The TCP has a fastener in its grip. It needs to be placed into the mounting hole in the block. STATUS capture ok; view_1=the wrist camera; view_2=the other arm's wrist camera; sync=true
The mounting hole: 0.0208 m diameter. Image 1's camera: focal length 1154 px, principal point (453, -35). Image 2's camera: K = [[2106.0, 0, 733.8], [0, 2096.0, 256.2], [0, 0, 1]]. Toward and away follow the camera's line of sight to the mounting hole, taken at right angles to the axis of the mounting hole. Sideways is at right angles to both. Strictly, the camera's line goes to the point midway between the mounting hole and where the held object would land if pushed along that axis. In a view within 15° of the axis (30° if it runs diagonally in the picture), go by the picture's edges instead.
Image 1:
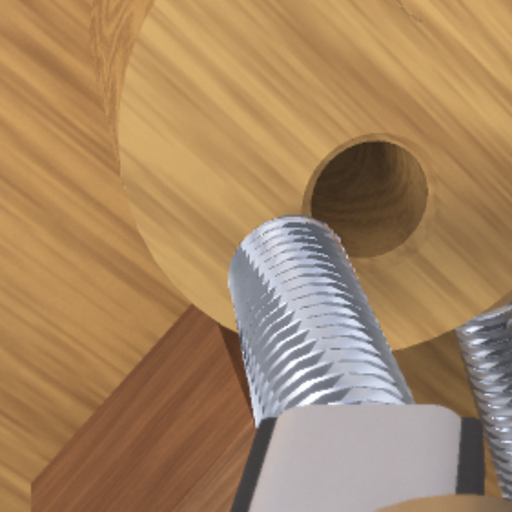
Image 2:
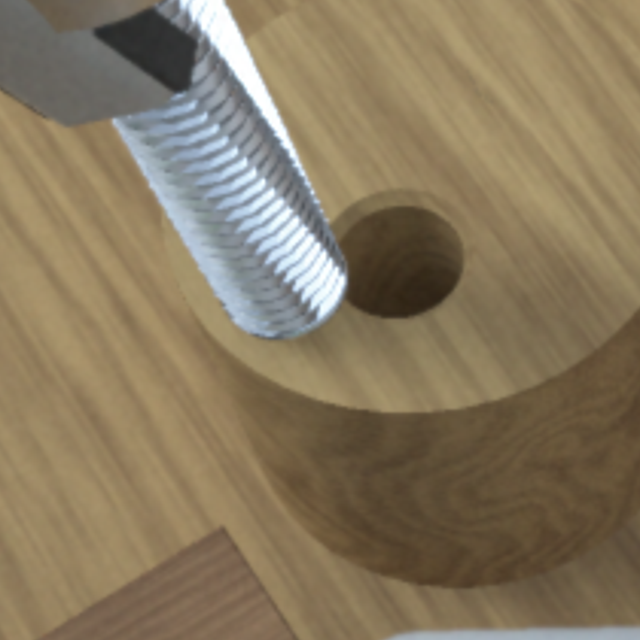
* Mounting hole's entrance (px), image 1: (373, 203)
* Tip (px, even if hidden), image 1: (288, 269)
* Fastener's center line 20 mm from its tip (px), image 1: (305, 325)
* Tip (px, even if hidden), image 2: (287, 288)
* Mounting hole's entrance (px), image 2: (397, 255)
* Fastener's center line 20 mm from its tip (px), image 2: (251, 220)
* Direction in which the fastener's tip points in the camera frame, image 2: [0.08, 0.51, 0.85]
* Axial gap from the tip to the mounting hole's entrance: 1 mm
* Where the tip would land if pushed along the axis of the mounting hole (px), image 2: (288, 291)
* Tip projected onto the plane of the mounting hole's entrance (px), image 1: (286, 267)

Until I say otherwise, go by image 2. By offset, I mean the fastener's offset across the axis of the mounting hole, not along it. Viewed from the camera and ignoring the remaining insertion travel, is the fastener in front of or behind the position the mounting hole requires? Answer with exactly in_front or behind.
in_front

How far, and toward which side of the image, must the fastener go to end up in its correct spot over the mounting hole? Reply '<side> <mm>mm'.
right 18mm

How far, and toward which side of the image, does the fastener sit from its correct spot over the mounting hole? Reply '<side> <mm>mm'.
left 18mm

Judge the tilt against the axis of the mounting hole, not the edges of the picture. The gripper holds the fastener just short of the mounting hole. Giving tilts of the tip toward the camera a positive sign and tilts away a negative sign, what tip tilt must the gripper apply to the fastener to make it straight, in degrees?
-2°

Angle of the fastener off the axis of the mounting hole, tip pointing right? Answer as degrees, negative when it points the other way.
5

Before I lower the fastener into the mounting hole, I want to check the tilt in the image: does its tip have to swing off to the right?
No
